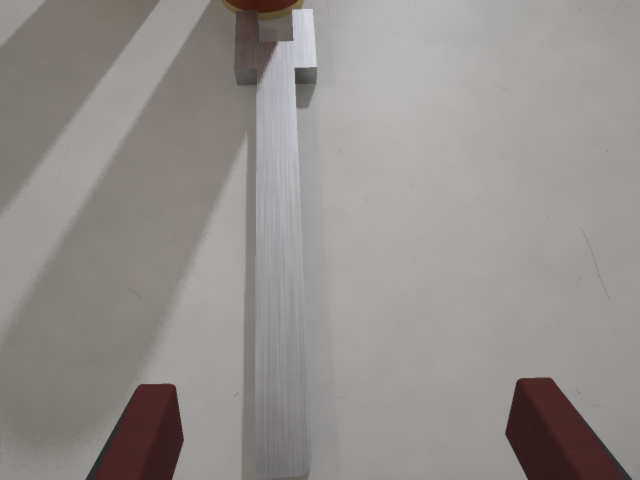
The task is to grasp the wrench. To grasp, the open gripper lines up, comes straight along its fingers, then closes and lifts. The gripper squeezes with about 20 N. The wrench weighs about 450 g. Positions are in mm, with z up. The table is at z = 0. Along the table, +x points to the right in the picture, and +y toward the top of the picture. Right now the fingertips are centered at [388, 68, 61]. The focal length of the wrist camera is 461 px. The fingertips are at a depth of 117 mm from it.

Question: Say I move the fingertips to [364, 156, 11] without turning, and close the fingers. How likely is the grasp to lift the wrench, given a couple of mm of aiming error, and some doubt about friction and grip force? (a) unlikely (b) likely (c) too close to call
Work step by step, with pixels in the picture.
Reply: Open fingertips: [180, 209] and [374, 208]
Their height above the table: 11 mm
Way in: clear.
The fingers overlap it by 10 mm from their tips.
Width at the pads: 19 mm
Once gripped, the pads press on it head-on.
Weight: about 450 g
Center of mass: [278, 172]
The pads can hold that.
Answer: b

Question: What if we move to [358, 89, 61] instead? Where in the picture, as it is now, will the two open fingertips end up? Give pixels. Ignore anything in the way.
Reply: [78, 332] and [387, 328]

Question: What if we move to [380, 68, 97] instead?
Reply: [84, 391] and [542, 383]

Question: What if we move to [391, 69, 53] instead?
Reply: [199, 411] and [509, 406]

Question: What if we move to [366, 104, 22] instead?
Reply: [159, 318] and [391, 315]

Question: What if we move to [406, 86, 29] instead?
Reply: [267, 367] and [517, 363]
